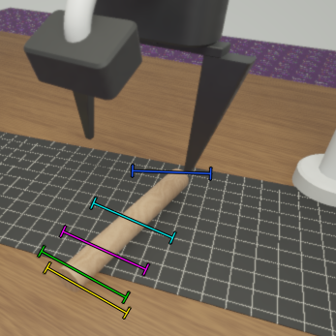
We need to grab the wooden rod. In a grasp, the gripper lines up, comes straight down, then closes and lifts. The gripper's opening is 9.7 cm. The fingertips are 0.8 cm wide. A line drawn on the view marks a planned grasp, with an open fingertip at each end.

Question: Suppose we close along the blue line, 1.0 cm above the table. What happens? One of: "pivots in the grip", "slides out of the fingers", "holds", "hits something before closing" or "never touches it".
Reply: never touches it
